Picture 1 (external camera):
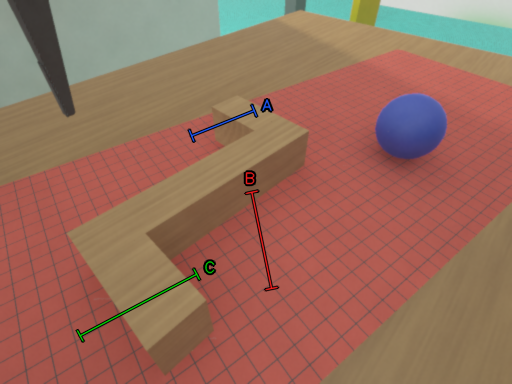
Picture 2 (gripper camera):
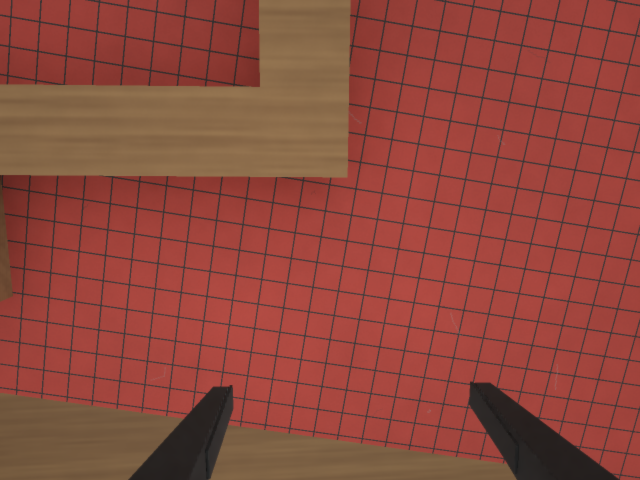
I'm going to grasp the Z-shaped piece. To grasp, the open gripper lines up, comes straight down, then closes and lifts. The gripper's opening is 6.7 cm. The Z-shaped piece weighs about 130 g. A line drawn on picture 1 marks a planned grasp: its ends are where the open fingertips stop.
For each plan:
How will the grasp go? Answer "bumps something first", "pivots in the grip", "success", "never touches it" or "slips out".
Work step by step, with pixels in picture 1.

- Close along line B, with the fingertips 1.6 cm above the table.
Open fingertips: (251, 192) and (271, 288)
Way in: a finger hits the Z-shaped piece at (246, 170).
Answer: bumps something first
